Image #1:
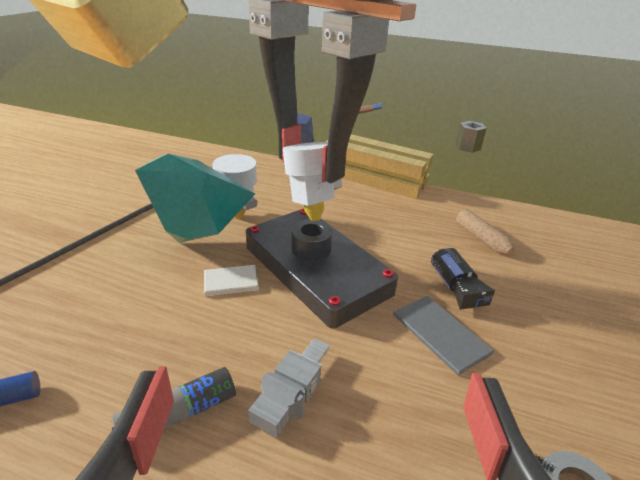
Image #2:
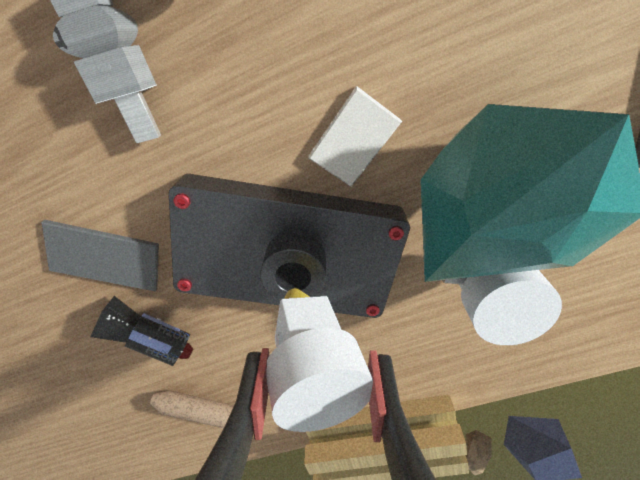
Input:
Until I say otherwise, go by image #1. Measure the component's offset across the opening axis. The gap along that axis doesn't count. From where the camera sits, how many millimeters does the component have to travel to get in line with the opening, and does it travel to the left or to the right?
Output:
1.9 mm, to the left
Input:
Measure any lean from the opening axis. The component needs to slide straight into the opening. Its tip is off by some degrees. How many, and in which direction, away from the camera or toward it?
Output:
15 degrees, toward the camera.
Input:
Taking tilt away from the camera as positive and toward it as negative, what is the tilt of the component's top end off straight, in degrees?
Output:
+15°
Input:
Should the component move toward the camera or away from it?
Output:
toward
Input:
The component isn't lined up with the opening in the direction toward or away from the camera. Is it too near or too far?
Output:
Too far
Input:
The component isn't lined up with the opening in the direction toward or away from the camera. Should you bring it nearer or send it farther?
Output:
Nearer
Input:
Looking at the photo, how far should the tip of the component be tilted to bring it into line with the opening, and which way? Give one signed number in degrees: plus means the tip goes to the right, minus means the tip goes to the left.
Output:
-7°
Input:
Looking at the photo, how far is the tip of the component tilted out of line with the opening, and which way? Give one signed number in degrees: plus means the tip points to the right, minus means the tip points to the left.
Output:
7°
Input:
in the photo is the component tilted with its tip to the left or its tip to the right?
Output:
right
